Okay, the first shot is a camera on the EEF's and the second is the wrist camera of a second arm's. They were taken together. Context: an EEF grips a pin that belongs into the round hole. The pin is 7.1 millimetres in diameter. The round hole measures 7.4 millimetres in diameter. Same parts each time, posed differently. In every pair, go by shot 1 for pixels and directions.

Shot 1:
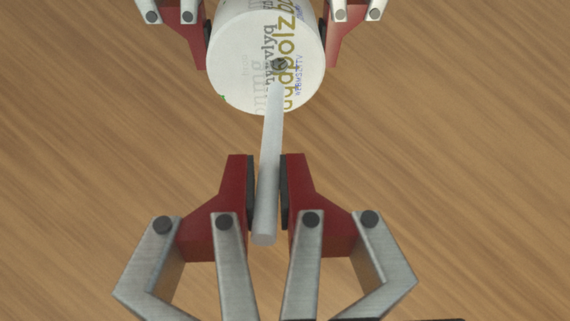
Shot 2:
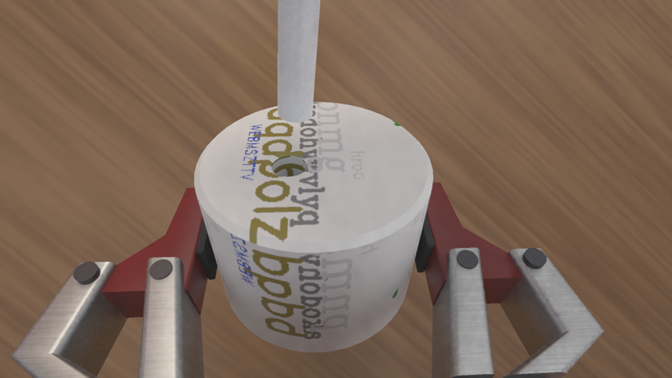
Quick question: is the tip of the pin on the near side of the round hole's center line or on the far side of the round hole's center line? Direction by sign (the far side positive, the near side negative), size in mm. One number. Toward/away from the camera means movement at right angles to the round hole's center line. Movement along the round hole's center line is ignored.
4.6

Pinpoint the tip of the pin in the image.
[276, 88]

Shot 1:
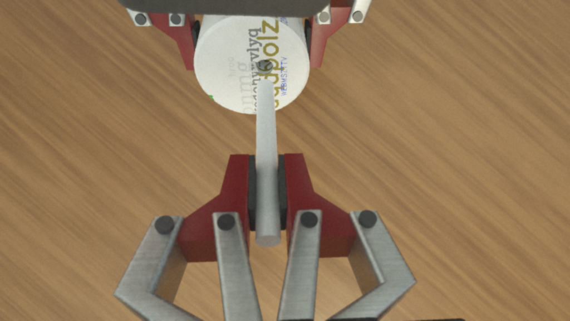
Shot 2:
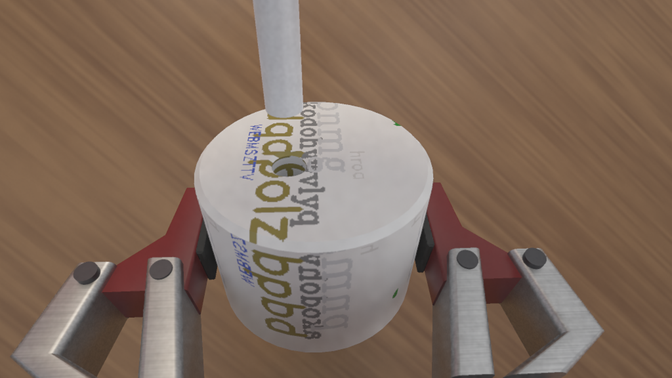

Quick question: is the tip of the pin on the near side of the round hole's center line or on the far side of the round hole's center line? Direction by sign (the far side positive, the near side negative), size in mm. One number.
0.0

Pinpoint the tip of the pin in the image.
[265, 86]

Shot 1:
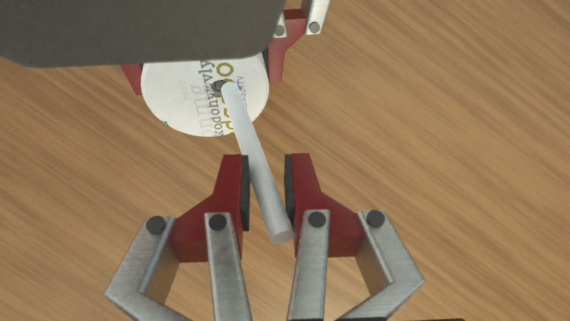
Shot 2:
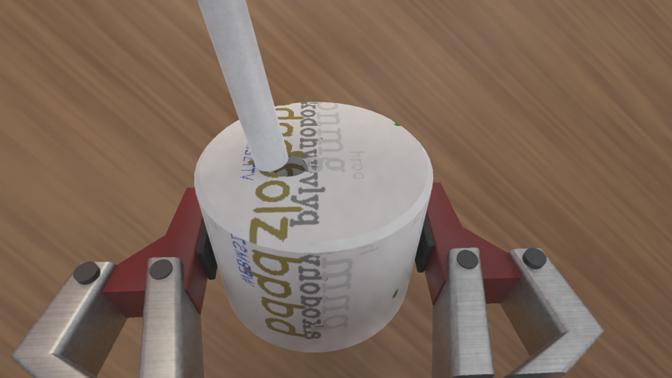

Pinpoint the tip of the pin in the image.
[229, 89]

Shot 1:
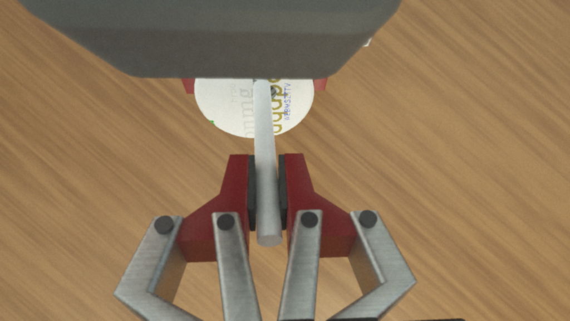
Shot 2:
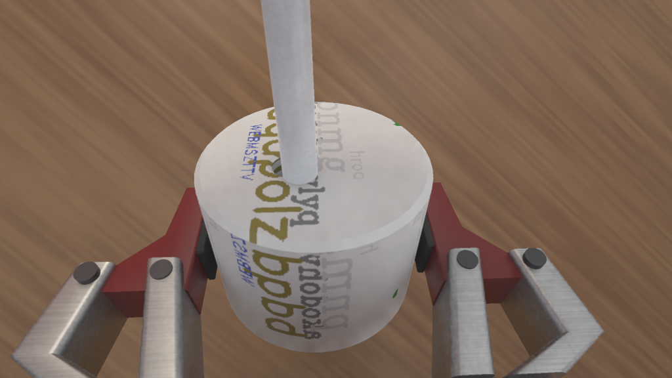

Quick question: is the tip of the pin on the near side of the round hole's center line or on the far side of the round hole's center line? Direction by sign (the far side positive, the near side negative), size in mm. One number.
-4.2

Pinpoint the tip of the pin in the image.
[261, 87]
